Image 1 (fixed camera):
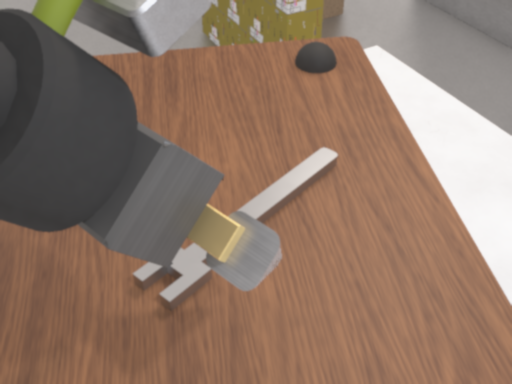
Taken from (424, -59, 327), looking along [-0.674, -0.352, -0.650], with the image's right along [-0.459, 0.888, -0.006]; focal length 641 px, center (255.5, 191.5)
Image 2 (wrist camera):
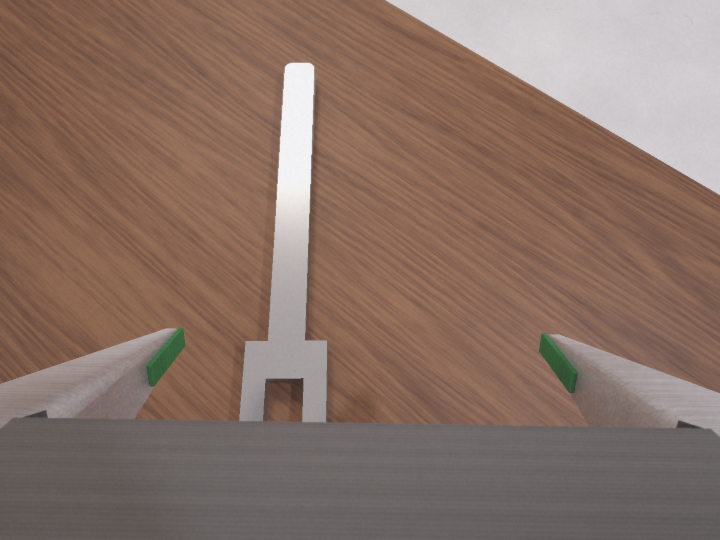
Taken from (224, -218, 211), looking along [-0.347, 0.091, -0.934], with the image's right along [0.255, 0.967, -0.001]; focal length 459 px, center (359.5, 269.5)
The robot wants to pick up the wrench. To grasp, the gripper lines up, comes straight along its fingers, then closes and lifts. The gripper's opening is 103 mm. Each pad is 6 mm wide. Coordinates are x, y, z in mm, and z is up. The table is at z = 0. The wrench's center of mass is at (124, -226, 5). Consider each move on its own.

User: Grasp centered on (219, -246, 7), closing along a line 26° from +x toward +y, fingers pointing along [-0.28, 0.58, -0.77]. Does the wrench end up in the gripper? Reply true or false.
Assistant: false

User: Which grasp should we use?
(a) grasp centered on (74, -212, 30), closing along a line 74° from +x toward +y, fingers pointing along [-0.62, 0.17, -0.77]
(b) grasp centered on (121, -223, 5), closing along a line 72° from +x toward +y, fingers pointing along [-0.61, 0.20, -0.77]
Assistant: (b)

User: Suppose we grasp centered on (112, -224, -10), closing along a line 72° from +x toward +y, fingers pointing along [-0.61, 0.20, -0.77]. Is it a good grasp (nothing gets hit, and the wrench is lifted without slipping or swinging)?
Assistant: No.

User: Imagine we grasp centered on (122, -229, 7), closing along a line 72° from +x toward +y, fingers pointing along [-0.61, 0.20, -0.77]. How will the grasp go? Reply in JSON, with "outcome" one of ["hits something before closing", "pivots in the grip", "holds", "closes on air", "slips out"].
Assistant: {"outcome": "holds"}

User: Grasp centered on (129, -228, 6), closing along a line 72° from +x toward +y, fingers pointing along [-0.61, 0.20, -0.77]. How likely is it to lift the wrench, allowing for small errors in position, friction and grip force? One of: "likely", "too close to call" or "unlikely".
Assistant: likely

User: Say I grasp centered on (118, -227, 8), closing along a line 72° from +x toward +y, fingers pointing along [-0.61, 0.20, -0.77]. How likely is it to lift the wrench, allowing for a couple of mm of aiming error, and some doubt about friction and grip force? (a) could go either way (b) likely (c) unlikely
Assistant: b

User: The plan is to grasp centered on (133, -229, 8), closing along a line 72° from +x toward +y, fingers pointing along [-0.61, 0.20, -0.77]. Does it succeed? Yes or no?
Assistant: Yes

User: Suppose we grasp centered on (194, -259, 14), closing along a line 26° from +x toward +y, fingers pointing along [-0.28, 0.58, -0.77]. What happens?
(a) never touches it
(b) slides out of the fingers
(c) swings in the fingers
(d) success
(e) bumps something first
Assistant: a
